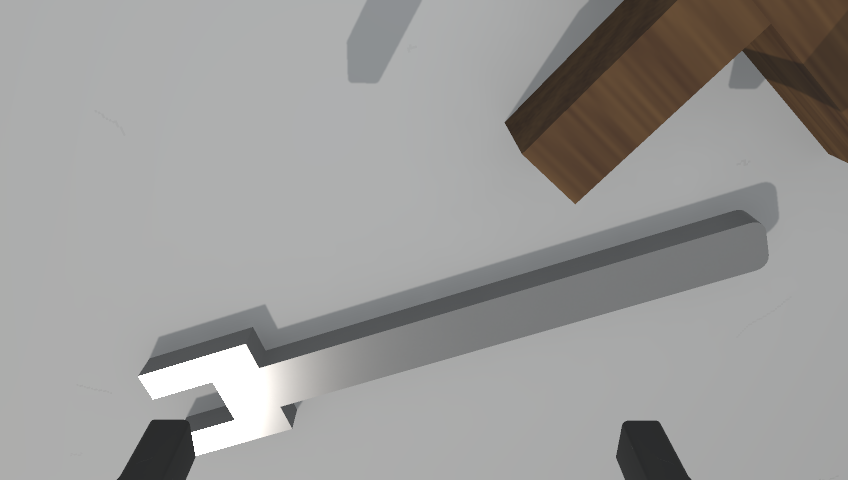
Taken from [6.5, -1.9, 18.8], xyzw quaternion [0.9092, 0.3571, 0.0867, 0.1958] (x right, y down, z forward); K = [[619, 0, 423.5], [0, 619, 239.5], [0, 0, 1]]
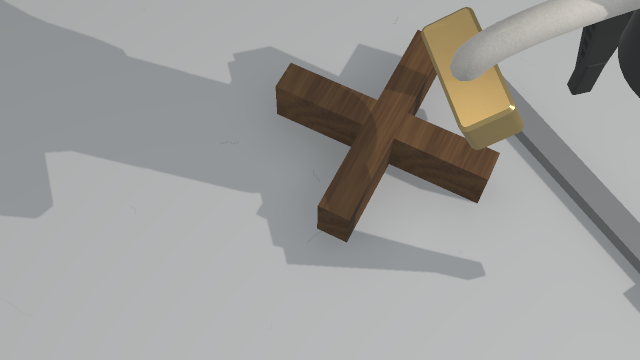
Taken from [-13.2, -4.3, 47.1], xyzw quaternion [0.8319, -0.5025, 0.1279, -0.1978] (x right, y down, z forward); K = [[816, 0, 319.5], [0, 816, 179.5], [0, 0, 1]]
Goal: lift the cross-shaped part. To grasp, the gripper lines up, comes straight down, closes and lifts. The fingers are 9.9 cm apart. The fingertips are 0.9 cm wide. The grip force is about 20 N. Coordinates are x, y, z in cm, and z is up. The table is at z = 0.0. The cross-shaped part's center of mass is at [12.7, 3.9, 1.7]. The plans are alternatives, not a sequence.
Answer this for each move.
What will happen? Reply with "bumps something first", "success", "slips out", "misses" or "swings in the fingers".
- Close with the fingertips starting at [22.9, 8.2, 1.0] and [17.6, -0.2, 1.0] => slips out
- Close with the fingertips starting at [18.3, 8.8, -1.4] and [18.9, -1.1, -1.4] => bumps something first
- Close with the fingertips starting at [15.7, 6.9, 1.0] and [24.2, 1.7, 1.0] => slips out
